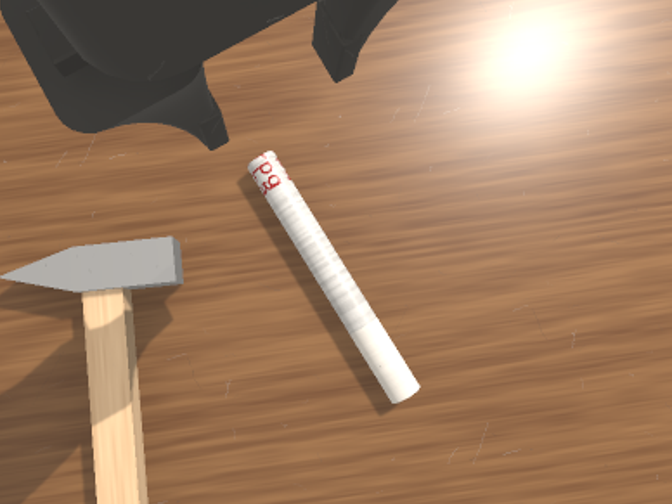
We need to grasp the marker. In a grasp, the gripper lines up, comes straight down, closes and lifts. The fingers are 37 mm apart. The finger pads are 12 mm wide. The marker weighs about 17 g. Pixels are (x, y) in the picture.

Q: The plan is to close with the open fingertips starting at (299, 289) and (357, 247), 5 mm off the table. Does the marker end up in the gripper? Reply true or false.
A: true
